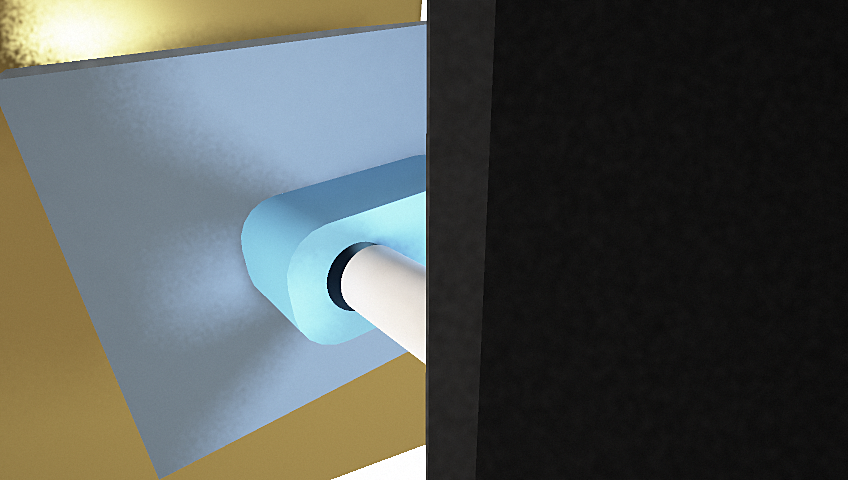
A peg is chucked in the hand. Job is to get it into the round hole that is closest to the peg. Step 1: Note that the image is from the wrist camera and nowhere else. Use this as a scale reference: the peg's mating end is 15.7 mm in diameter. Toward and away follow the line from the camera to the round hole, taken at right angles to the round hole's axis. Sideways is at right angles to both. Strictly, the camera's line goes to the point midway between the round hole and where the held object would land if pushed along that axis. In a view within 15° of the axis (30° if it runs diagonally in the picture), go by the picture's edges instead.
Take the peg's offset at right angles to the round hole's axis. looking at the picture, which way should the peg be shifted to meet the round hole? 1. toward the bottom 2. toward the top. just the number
1
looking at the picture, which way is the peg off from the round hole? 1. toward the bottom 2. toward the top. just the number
2
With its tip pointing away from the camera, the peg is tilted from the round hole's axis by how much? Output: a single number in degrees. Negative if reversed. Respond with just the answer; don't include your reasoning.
0
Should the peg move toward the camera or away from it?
toward
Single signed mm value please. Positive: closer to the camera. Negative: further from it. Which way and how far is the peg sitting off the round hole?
-1.5
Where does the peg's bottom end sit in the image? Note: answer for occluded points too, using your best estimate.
(372, 278)
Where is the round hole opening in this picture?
(360, 276)
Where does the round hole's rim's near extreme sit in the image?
(334, 260)
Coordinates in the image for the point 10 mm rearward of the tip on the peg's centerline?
(397, 294)
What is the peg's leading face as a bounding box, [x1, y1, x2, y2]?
[341, 244, 402, 311]
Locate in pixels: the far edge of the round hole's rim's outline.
(383, 292)
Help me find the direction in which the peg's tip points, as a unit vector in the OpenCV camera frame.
[-0.59, -0.27, 0.76]
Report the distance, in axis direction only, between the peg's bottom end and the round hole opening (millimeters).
2.4 mm
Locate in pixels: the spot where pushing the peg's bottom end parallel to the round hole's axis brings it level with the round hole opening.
(367, 275)
